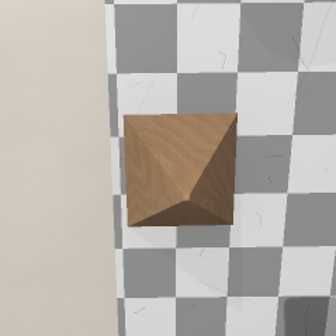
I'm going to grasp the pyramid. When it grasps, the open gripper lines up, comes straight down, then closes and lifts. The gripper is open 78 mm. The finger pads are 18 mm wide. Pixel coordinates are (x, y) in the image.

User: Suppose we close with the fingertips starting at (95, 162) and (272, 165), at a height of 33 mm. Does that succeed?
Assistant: Yes
